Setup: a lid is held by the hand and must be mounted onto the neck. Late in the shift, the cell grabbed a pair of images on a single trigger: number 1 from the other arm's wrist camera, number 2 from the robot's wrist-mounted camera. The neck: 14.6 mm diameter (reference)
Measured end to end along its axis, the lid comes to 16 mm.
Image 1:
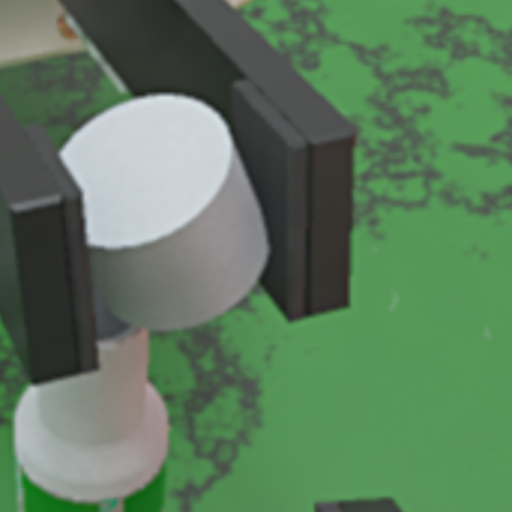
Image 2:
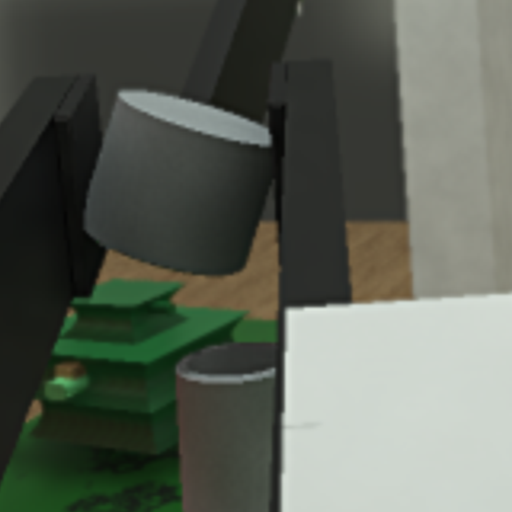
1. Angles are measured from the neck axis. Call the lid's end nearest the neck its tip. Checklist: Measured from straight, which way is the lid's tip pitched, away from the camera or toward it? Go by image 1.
The tip is pitched 5° away from the camera.
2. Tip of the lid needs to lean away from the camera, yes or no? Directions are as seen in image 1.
No
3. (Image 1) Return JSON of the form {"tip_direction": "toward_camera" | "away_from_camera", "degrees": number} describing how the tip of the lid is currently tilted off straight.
{"tip_direction": "away_from_camera", "degrees": 5}
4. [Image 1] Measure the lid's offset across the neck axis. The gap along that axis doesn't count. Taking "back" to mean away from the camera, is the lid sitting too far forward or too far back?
too far forward
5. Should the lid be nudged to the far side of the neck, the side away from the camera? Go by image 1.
Yes
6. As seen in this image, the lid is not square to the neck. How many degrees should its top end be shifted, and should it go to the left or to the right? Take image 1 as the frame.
20 degrees, to the right
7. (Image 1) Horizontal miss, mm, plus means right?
10.8 mm
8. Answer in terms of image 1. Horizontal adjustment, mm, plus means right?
-10.8 mm
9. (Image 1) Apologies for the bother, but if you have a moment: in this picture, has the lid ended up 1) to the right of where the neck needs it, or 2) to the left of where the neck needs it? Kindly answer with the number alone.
1
